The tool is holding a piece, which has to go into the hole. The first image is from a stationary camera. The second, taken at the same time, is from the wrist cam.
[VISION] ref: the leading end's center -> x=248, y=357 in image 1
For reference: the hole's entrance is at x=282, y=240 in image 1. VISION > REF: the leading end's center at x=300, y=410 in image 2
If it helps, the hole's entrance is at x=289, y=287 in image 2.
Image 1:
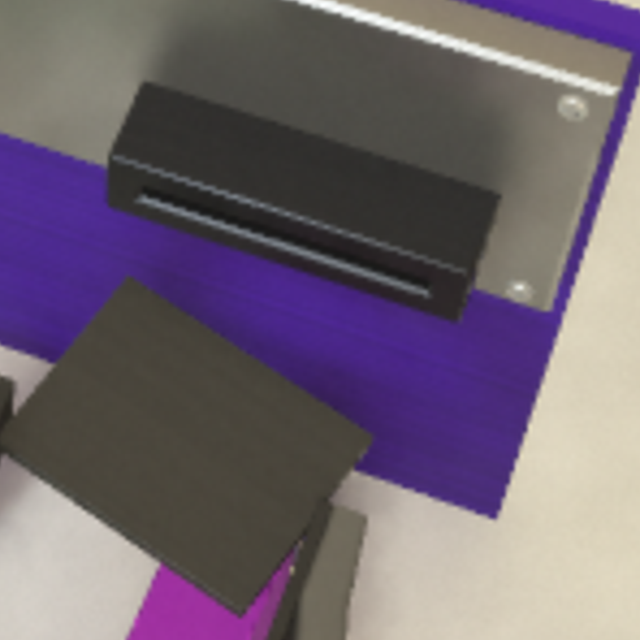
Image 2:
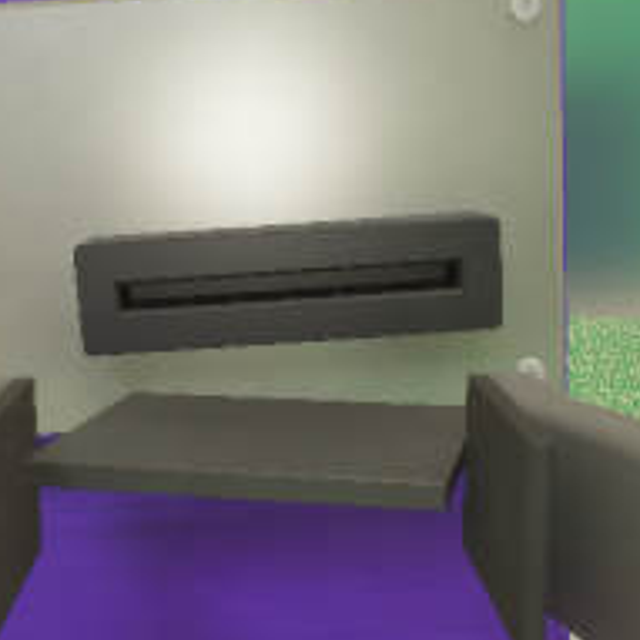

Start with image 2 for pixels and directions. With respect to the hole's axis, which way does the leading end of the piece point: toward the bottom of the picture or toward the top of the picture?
up
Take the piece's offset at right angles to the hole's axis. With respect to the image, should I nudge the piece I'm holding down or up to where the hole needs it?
up
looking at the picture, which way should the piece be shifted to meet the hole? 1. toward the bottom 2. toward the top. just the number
2
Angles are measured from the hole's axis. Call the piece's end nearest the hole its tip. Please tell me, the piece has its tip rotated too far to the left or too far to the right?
Too far to the right.
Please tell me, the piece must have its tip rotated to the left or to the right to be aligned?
To the left.
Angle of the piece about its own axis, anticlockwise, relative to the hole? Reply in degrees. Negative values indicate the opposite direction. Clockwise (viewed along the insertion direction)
-3
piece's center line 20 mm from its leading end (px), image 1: x=176, y=450
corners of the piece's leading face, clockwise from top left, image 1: x=128, y=274, x=374, y=435, x=371, y=443, x=127, y=283
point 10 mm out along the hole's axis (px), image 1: x=261, y=291
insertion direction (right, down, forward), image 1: [0.41, -0.78, 0.48]
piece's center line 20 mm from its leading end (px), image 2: x=263, y=447
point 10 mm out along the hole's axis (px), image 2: x=291, y=295
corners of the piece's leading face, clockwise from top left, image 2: x=132, y=391, x=479, y=406, x=478, y=430, x=132, y=414
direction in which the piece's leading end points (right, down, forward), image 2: [0.25, -0.27, 0.93]
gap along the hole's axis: 13.8 mm
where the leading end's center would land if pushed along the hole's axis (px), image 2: x=297, y=391
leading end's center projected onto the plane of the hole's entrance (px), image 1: x=277, y=287
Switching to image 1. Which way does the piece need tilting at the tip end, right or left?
Left
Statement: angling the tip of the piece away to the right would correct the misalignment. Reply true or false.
false
